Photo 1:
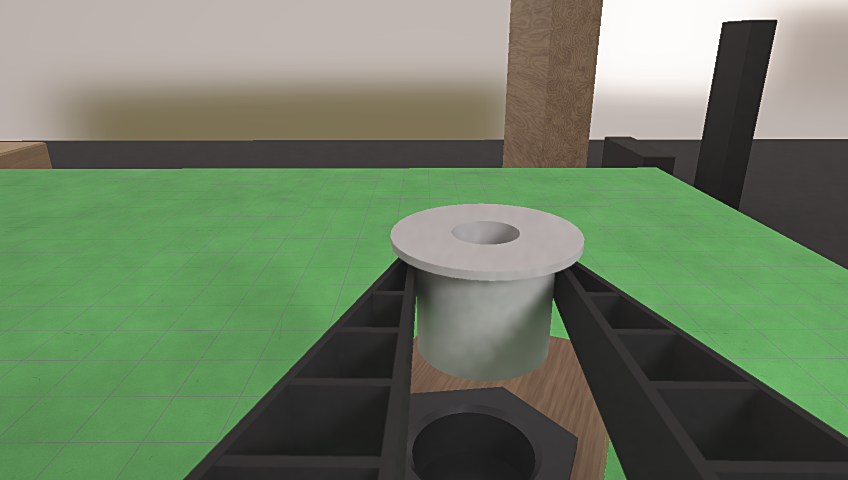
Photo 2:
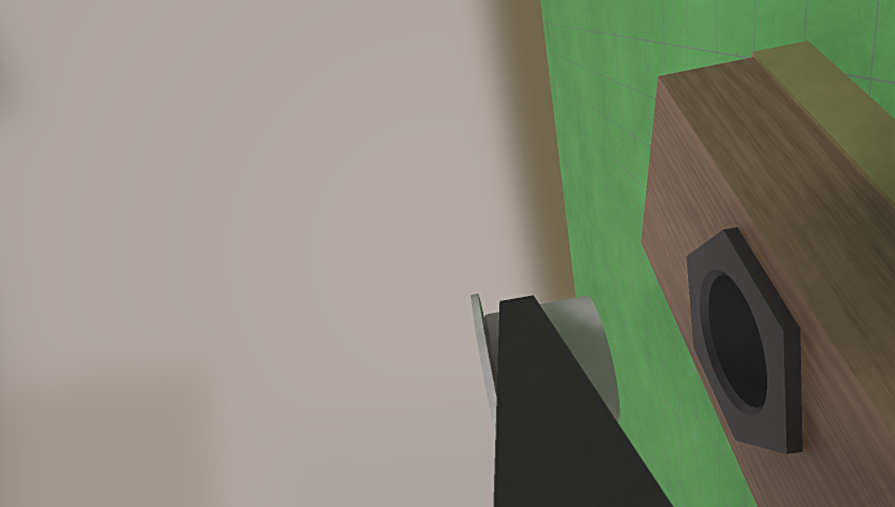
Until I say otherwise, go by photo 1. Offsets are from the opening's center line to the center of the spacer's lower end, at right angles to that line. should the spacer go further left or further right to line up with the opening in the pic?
further left
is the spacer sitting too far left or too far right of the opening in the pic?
too far right
